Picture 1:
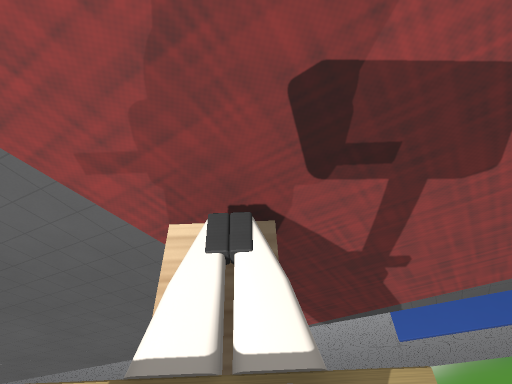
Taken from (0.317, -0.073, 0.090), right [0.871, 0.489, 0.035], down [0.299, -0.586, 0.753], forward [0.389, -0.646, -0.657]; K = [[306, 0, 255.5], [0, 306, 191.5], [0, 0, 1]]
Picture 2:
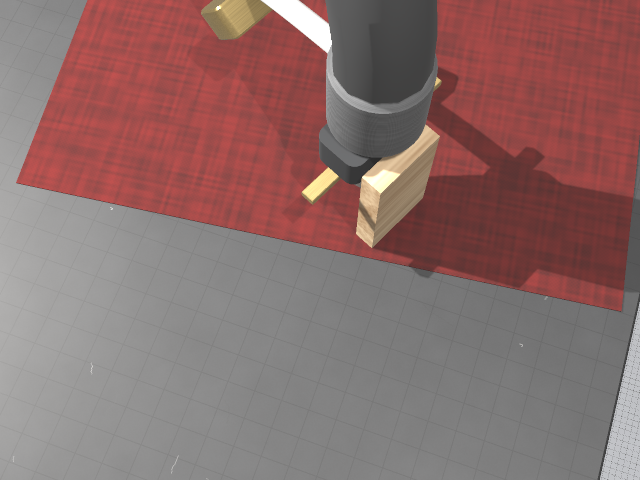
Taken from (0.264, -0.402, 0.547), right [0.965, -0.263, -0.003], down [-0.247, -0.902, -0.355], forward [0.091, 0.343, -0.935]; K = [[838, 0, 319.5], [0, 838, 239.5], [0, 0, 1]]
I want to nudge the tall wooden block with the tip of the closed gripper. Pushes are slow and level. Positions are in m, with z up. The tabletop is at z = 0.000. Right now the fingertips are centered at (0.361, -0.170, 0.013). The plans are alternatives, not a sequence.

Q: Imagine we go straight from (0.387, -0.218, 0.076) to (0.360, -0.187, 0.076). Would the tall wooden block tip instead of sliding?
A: Yes.

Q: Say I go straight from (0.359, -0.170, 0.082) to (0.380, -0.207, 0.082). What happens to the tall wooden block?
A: It starts to tip over.
